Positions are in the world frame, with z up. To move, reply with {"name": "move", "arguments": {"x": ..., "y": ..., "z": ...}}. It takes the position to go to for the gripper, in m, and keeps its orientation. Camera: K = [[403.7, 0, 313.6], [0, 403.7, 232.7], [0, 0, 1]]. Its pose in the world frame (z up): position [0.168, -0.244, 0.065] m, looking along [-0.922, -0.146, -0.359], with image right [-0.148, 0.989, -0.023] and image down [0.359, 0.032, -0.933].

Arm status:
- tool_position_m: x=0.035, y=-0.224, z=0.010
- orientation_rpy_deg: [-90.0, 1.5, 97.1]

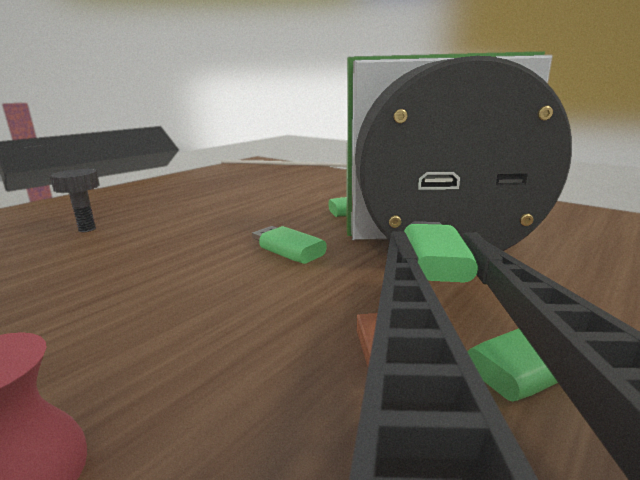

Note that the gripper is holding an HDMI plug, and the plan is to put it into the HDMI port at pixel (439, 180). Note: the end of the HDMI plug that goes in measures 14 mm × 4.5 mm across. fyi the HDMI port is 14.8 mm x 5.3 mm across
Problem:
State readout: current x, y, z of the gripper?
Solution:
x=0.035, y=-0.224, z=0.010
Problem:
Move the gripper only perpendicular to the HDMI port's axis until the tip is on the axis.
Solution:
{"name": "move", "arguments": {"x": 0.034, "y": -0.216, "z": 0.025}}
